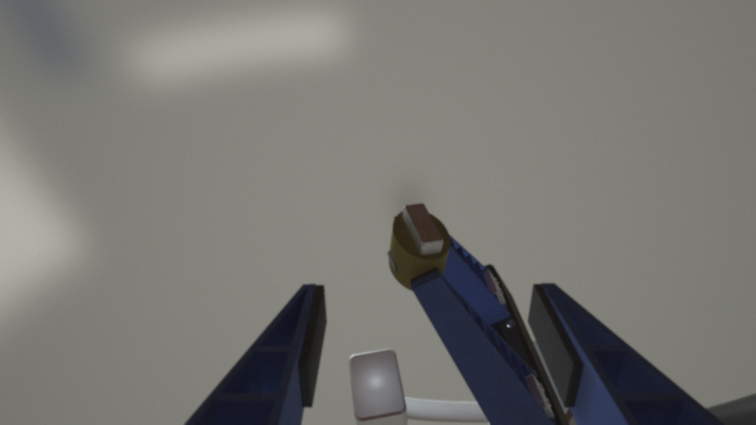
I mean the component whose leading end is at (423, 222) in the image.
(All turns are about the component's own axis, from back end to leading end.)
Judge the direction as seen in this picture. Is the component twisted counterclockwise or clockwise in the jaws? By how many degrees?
counterclockwise, 8°

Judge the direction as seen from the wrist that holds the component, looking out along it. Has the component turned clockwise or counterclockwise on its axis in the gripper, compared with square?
clockwise

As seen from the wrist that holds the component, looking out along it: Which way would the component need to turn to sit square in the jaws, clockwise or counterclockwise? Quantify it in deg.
counterclockwise, 8°
